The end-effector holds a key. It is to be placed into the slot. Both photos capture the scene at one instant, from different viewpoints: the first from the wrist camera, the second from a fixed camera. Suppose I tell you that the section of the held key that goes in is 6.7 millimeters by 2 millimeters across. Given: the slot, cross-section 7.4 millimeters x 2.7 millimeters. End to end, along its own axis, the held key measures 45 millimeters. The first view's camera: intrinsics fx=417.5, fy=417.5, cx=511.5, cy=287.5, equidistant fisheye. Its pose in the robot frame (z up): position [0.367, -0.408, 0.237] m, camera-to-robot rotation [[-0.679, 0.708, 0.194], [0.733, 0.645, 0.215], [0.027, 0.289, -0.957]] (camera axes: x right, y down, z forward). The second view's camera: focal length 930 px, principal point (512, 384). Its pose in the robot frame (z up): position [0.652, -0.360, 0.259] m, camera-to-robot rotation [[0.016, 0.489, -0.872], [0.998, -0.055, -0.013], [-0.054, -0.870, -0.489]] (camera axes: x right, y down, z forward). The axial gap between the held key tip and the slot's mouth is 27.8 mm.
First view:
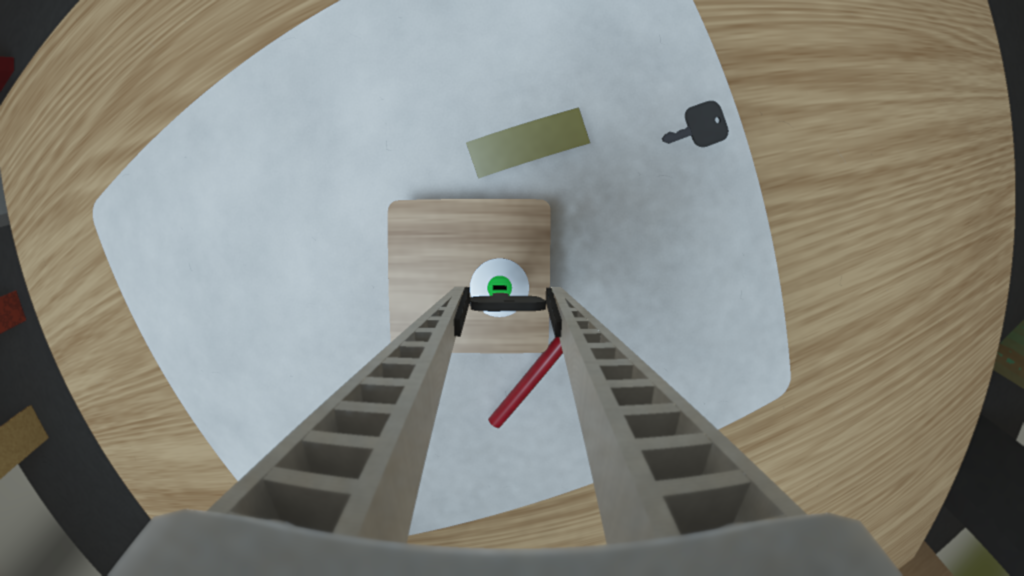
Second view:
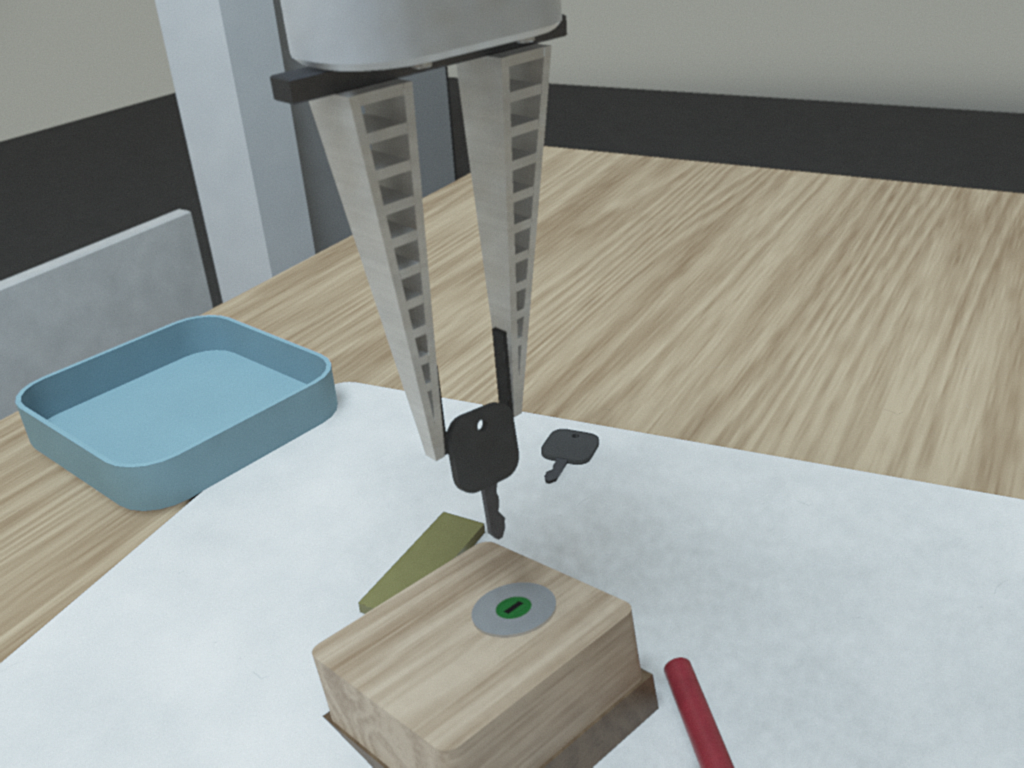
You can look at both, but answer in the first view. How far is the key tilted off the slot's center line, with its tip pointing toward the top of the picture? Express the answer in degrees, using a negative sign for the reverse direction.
-2
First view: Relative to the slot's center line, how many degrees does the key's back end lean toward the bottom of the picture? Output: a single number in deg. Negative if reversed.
-2
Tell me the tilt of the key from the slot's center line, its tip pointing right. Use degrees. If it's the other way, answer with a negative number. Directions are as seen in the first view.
-4
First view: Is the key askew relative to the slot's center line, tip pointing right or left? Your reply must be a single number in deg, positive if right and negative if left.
-4
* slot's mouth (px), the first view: (499, 287)
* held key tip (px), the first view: (499, 294)
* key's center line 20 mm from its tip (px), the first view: (503, 299)
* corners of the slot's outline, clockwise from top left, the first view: (492, 285), (507, 285), (507, 290), (492, 290)
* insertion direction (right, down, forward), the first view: [-0.03, -0.11, 0.99]
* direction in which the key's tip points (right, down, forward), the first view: [-0.11, -0.07, 0.99]
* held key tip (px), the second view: (498, 538)
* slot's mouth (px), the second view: (513, 607)
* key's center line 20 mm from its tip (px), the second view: (489, 482)
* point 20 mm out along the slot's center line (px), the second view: (503, 558)
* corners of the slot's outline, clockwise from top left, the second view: (503, 611), (518, 600), (523, 603), (508, 614)
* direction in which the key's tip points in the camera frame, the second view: [0.14, 0.95, 0.29]
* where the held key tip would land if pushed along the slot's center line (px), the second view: (513, 607)
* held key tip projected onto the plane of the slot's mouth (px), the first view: (499, 287)
